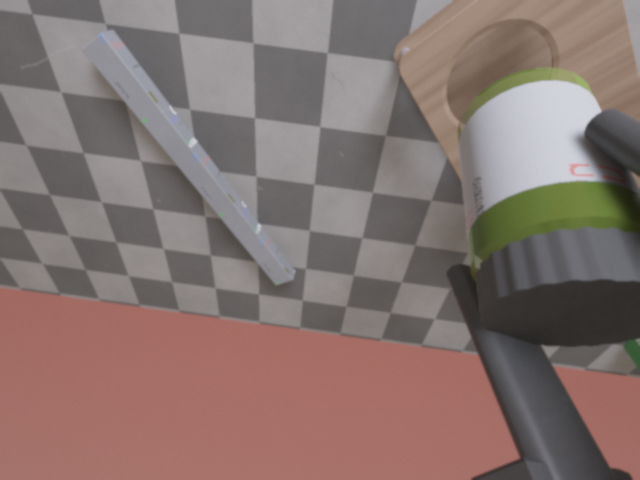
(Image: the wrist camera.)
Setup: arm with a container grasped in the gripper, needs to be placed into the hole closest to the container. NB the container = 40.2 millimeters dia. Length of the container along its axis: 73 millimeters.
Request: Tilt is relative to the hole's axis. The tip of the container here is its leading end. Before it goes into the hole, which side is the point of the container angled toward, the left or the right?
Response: It's angled toward the right.
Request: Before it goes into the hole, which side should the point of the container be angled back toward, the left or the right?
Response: It should be angled back toward the left.
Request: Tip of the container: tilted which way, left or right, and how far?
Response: 4° to the right
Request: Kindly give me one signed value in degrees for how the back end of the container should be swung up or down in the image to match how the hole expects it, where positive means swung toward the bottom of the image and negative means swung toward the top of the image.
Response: -17°
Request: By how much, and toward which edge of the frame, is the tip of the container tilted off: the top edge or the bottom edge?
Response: 17° toward the top edge
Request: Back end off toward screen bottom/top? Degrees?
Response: Toward screen bottom, 17°
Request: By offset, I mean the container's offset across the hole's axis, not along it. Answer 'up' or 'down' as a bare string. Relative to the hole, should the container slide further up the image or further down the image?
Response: up
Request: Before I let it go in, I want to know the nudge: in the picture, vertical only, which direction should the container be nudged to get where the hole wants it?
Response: Up
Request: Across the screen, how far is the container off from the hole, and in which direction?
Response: 3 mm to the left
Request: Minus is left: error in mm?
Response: -3 mm
